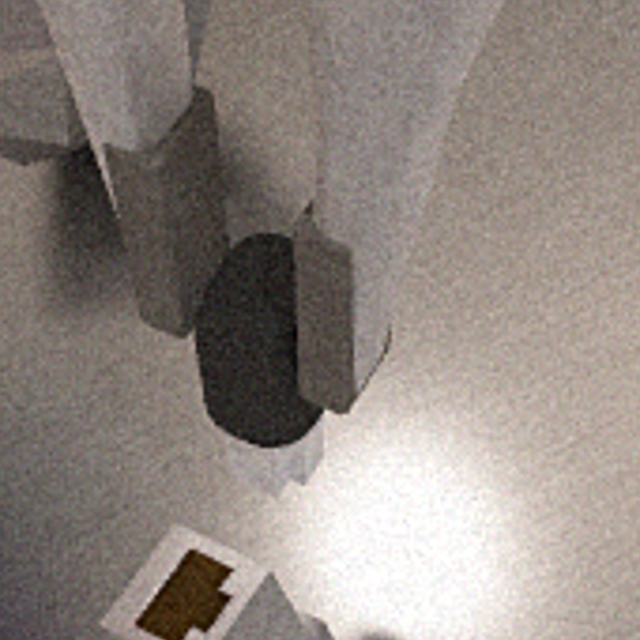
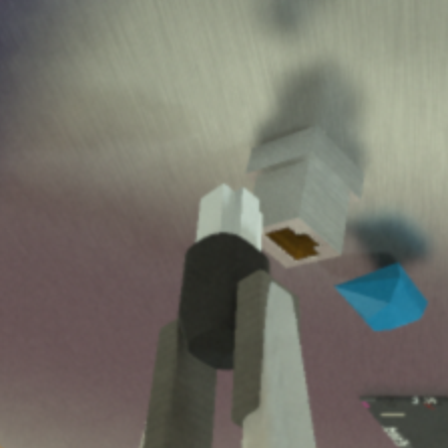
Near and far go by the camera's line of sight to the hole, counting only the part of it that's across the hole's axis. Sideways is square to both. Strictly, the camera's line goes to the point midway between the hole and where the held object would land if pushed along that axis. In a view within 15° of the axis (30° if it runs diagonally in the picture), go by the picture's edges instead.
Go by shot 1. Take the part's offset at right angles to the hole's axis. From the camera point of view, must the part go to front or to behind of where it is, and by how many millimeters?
To front, 9.4 mm

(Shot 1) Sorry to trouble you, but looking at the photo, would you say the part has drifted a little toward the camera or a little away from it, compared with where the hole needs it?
away

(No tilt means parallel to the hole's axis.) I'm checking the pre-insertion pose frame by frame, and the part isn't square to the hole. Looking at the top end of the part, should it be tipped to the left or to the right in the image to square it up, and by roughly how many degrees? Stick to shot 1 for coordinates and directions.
To the left, about 10°

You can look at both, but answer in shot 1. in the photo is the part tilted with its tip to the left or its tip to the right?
left

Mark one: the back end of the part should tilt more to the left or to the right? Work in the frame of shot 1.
left

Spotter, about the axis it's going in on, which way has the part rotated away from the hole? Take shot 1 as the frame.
Counterclockwise

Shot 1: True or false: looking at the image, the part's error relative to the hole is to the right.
True

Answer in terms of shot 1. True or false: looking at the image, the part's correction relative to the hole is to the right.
False

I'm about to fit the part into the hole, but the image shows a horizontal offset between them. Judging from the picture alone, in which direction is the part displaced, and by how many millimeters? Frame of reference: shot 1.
Right, 19.3 mm.

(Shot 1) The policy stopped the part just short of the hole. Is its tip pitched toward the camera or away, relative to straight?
Its tip is pitched away from the camera.
